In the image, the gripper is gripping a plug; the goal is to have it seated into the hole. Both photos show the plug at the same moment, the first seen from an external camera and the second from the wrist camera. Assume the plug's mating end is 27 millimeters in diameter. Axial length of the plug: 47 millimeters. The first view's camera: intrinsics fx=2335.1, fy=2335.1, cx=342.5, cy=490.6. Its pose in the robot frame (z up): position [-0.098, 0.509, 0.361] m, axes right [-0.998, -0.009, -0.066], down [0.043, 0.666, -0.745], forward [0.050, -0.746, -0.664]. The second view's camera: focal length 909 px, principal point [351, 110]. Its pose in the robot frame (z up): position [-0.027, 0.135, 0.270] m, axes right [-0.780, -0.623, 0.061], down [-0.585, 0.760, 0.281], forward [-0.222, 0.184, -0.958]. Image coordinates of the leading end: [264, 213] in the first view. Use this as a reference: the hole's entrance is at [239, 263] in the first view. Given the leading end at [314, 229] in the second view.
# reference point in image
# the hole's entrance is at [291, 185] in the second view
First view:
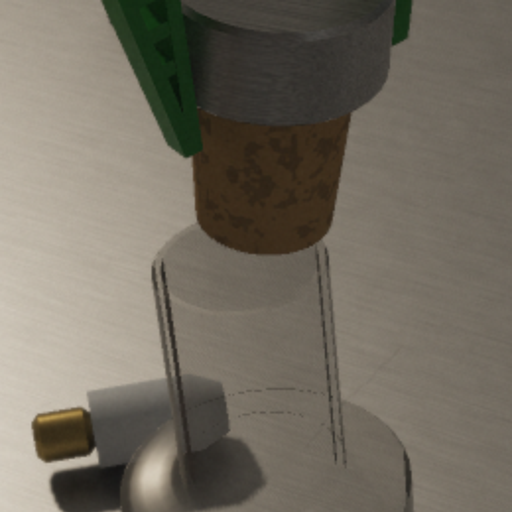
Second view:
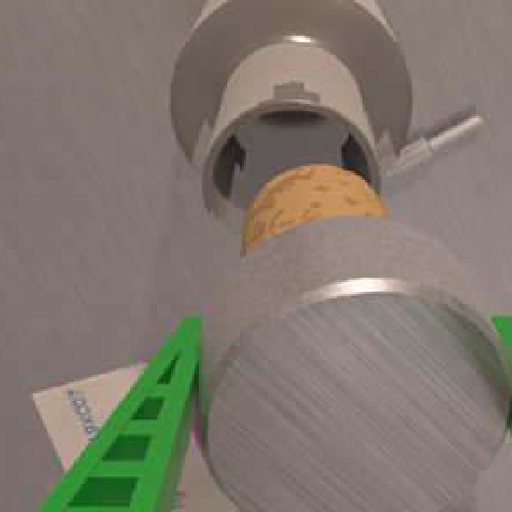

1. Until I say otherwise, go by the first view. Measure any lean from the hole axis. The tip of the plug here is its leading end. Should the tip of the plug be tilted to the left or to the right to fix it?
The tip should be tilted to the right.
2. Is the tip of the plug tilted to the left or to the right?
The tip is tilted to the left.
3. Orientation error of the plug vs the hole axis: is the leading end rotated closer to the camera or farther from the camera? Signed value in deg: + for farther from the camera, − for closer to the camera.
1
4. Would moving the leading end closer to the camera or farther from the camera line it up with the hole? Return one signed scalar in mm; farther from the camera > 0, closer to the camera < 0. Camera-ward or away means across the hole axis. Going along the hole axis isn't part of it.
1
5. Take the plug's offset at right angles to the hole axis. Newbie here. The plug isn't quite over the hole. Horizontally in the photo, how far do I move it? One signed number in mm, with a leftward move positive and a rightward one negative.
+5 mm
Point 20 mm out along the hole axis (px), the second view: [291, 232]
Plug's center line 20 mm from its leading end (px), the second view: [331, 297]
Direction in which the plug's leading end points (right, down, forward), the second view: [-0.16, -0.37, 0.92]
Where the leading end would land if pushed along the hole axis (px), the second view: [313, 205]
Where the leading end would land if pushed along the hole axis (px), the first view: [269, 263]
